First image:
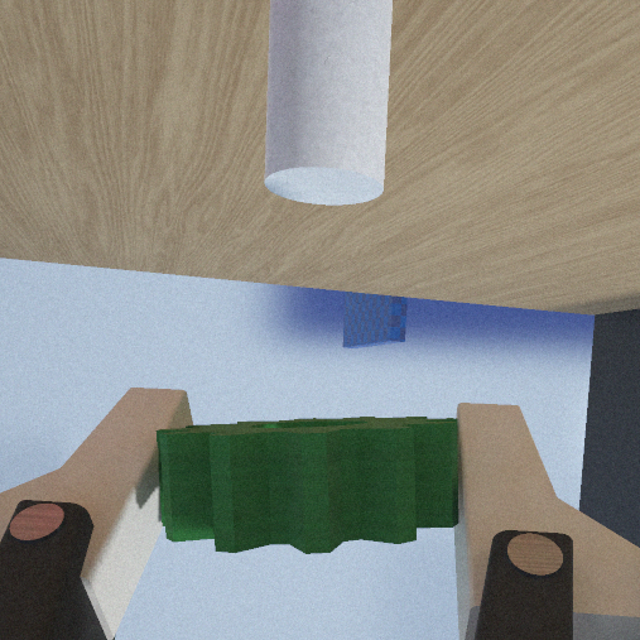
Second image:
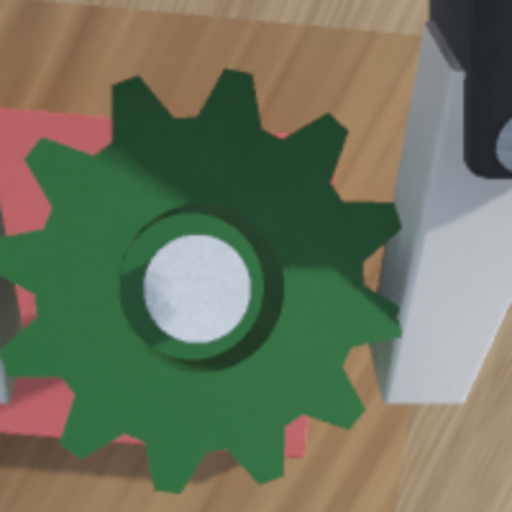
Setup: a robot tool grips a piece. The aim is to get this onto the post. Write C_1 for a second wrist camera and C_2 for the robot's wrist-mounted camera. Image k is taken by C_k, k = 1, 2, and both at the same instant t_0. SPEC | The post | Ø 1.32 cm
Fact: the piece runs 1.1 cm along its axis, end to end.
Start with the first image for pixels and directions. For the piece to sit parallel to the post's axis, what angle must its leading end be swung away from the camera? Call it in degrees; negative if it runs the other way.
-1
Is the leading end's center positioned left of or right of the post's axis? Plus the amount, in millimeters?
left, 0.6 mm
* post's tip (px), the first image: [324, 187]
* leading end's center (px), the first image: [309, 424]
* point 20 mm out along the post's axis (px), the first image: [317, 368]
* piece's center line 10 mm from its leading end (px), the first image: [312, 510]
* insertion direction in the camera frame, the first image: [0.04, -0.99, -0.10]
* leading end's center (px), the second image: [191, 287]
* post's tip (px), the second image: [197, 289]
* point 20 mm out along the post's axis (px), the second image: [197, 293]
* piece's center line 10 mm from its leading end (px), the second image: [200, 289]
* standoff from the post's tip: 26.3 mm
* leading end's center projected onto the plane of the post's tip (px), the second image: [192, 283]
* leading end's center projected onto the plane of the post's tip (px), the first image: [318, 185]
